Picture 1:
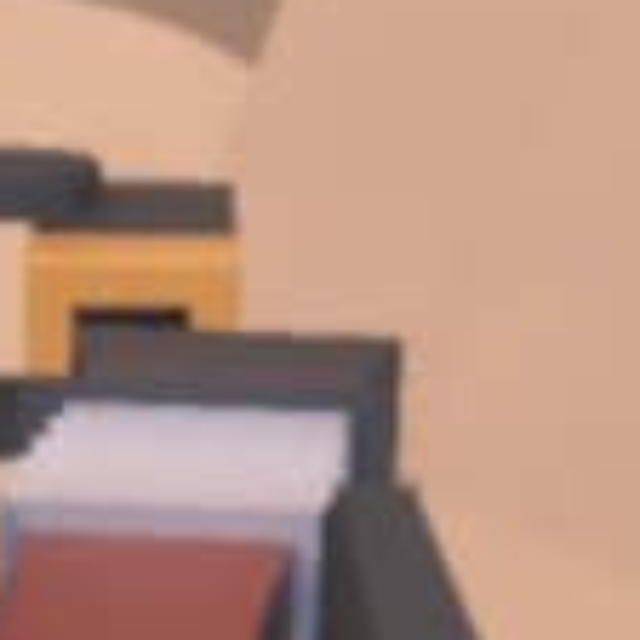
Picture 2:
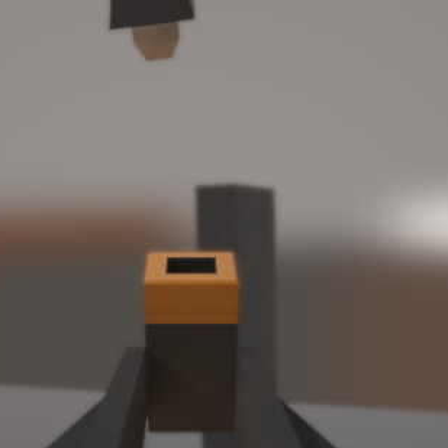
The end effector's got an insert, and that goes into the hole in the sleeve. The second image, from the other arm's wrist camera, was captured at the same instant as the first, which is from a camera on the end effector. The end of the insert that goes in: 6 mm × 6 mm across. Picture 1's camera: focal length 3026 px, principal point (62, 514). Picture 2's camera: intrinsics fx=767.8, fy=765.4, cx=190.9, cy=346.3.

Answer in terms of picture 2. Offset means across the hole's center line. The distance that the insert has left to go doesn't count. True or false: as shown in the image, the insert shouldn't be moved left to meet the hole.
True
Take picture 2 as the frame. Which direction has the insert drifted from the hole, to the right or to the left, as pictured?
It has drifted to the left.
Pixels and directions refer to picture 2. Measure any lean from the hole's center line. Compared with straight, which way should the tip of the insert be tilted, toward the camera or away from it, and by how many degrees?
Toward the camera, 5.1°
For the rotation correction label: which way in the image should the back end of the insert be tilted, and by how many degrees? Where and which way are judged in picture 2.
Right, 6.8°
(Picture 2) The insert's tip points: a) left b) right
b
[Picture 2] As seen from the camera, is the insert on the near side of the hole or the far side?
far
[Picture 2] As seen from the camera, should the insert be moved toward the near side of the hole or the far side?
near
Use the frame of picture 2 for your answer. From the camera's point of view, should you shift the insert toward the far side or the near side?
The near side
